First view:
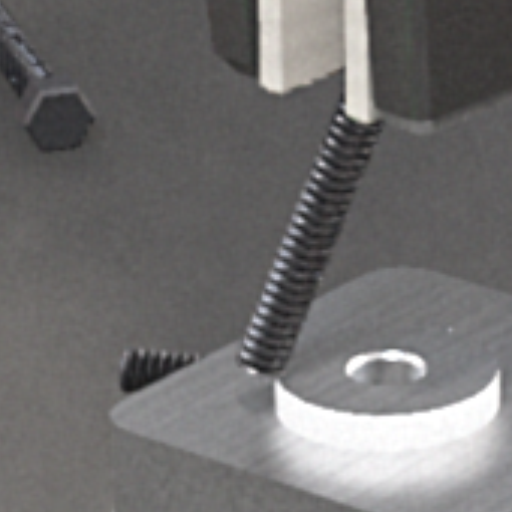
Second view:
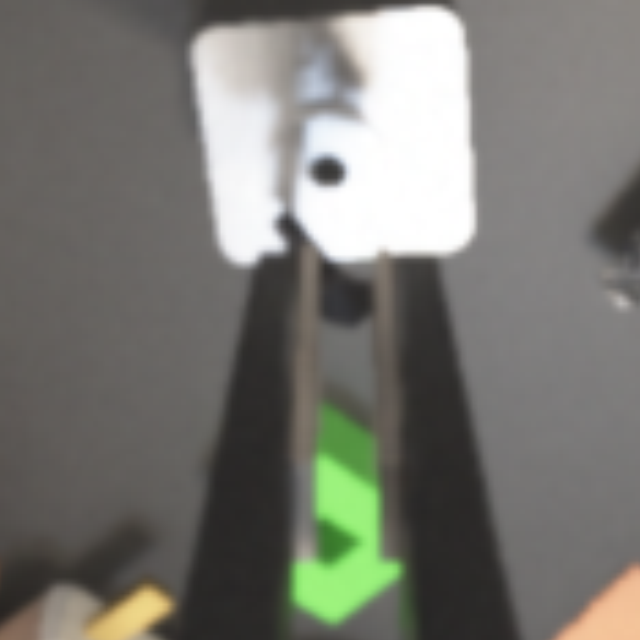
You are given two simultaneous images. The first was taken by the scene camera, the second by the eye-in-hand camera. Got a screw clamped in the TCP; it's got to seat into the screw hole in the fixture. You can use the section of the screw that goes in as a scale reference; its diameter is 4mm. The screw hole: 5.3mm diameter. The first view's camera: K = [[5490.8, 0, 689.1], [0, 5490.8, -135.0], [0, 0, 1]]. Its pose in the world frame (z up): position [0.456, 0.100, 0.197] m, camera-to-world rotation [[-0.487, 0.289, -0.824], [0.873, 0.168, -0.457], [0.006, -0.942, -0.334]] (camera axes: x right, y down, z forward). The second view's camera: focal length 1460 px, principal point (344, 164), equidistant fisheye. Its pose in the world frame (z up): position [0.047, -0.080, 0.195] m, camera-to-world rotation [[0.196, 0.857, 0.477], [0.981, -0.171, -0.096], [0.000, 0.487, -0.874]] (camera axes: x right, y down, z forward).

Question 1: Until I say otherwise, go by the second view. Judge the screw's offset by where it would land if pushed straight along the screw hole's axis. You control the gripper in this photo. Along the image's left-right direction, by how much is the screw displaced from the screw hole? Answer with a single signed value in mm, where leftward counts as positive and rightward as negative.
+5.6 mm
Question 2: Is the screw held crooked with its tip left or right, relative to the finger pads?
Left
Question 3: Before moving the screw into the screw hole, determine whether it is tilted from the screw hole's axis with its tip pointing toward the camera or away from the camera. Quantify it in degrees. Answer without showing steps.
Away, 15.0°
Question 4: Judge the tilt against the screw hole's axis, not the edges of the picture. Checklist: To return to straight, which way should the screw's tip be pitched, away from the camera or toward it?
The tip should be pitched 15.0° toward the camera.
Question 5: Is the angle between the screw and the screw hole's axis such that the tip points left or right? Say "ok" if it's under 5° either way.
Left
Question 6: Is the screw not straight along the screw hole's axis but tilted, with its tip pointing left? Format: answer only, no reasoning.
Yes
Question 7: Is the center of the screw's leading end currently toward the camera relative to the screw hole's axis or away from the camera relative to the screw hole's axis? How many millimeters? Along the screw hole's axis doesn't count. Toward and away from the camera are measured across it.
Away, 7.7 mm
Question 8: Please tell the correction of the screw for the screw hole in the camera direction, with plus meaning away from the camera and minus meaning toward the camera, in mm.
-7.7 mm
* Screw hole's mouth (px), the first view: (386, 368)
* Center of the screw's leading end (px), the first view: (258, 368)
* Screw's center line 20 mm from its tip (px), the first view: (352, 135)
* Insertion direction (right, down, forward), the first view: [-0.01, 0.94, 0.33]
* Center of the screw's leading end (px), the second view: (284, 223)
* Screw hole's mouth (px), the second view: (328, 172)
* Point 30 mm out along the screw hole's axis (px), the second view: (326, 300)
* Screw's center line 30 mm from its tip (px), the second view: (344, 296)
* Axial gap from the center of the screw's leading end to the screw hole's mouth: 0.8 mm
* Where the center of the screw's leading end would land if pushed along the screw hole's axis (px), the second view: (284, 220)
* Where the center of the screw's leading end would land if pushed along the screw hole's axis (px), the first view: (258, 377)
